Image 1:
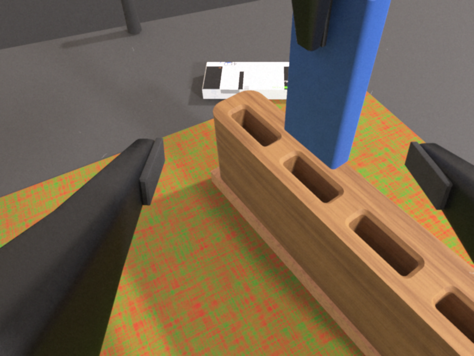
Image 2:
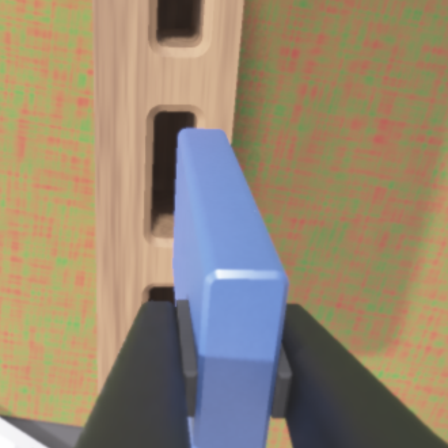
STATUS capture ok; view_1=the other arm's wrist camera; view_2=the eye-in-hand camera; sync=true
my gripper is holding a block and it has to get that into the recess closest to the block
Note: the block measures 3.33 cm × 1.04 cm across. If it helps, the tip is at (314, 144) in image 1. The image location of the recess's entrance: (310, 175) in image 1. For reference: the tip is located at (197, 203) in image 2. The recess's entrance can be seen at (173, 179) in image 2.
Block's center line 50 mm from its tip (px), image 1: (330, 47)
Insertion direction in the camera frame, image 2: [0.01, -0.52, 0.85]

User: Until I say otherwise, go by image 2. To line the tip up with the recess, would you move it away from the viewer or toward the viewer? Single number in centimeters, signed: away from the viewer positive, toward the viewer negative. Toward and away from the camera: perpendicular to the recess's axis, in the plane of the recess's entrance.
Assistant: 0.23

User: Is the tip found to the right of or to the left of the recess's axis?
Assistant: Right

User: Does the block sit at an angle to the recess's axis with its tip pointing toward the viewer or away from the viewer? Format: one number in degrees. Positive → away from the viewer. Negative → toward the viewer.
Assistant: 0
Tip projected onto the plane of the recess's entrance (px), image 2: (190, 167)
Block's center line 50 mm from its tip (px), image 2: (218, 301)
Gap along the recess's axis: 2.92 cm
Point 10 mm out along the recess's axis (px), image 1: (312, 163)
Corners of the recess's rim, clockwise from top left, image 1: (281, 161), (297, 151), (341, 191), (325, 202)
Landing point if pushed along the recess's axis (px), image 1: (308, 183)
